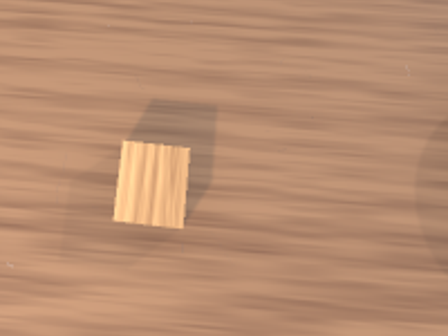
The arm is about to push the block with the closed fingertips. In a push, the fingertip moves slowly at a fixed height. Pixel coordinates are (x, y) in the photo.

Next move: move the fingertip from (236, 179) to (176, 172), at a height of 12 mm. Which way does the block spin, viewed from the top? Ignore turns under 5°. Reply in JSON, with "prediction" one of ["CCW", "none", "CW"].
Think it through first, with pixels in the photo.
In the photo, it goes mostly left.
The center of mass is at (152, 185).
The push's line passes above the center of mass.
Pushing left, above the center of mass, turns it counterclockwise.
Answer: {"prediction": "CCW"}
